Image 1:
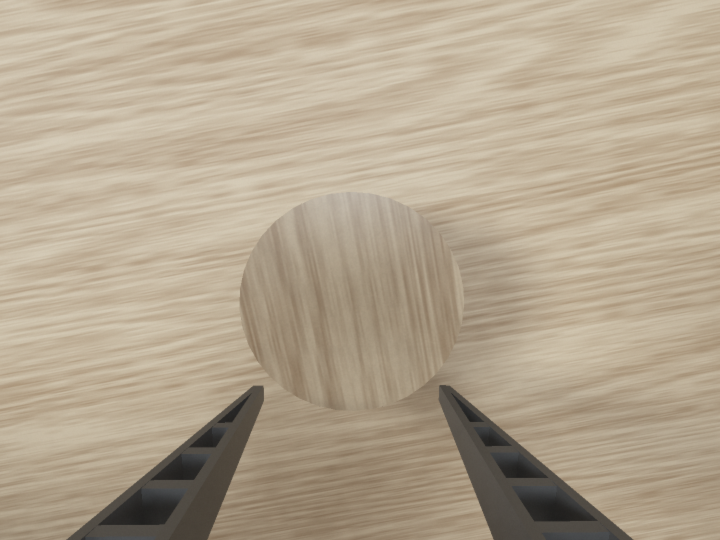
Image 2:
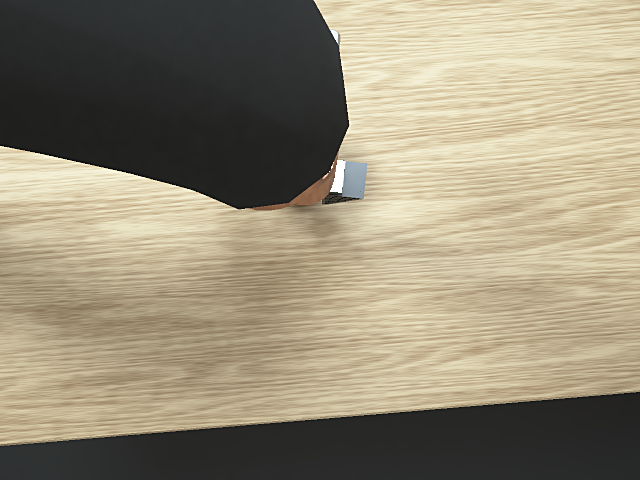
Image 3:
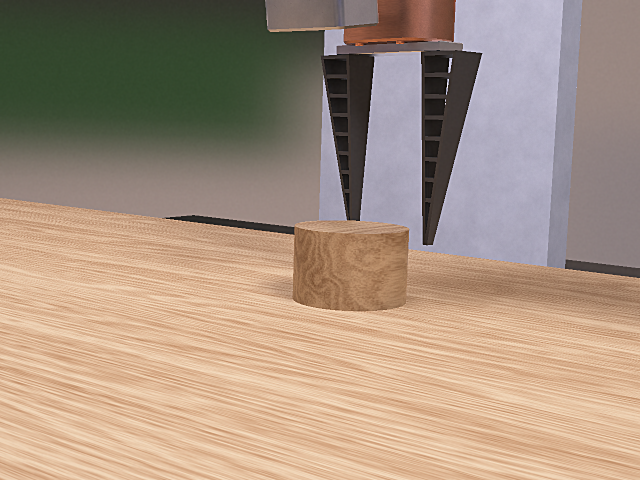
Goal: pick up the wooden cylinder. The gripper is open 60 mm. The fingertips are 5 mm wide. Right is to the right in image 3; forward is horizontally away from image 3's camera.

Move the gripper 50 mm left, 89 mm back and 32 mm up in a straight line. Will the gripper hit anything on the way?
Yes.
